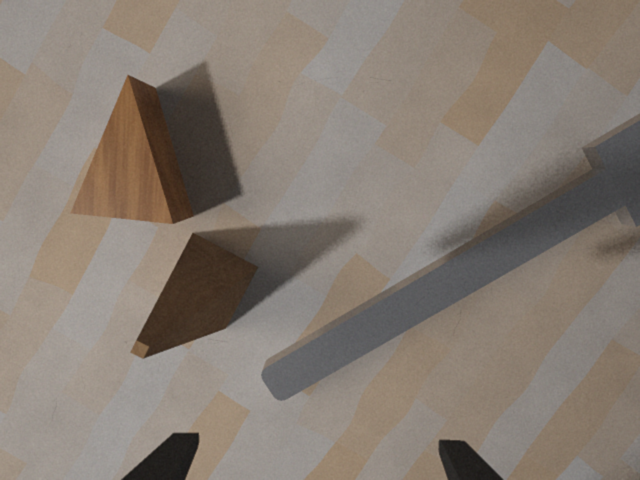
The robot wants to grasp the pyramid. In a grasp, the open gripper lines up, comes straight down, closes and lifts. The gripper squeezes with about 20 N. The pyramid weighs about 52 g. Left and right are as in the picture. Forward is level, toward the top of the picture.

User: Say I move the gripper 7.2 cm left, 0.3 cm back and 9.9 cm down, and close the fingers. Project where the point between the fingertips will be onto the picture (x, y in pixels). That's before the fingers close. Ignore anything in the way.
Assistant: [191, 343]

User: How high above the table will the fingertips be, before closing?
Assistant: 3.6 cm

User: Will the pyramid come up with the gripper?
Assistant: No
